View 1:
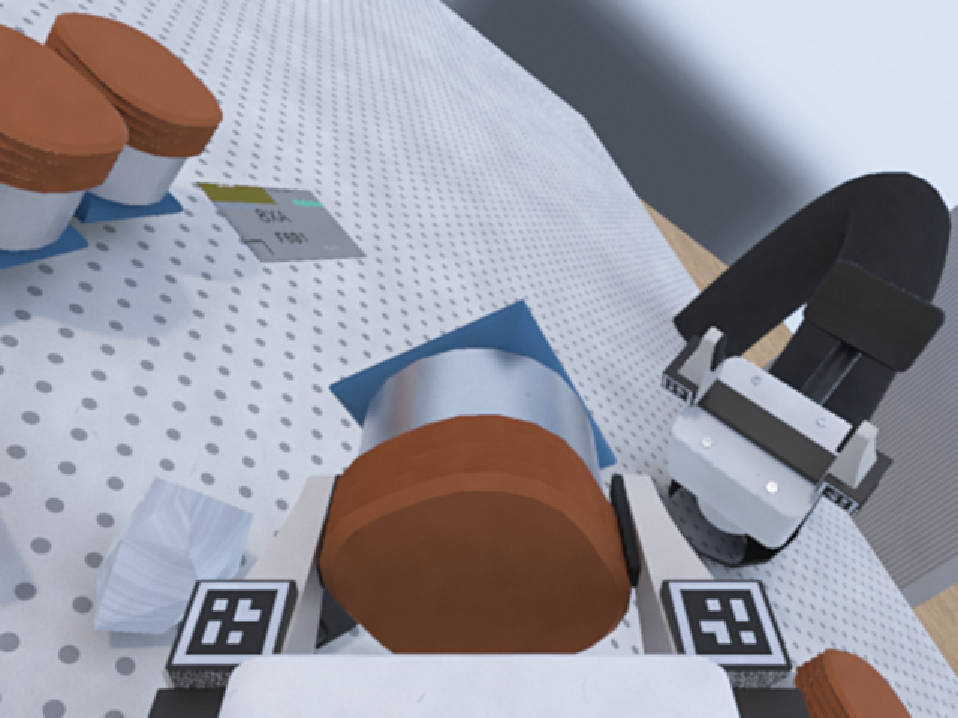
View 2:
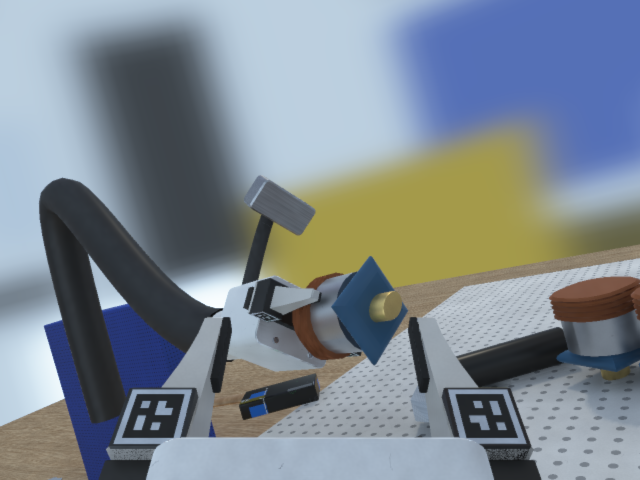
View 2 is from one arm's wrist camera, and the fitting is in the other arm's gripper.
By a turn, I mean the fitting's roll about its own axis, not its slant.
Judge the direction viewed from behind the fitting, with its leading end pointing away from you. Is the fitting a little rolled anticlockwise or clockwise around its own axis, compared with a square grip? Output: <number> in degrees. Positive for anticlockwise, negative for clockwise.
28
